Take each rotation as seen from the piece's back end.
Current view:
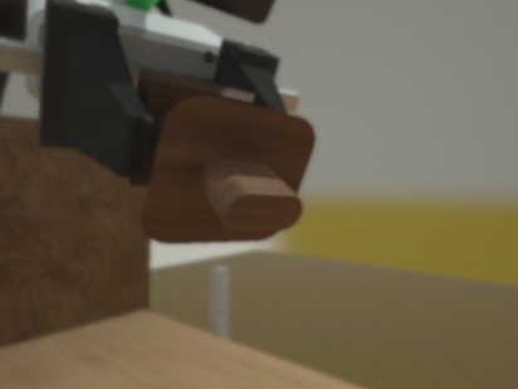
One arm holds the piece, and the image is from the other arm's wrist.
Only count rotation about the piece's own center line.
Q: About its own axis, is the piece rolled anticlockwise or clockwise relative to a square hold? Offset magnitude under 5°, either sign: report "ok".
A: ok

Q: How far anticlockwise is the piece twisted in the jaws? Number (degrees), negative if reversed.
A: 4
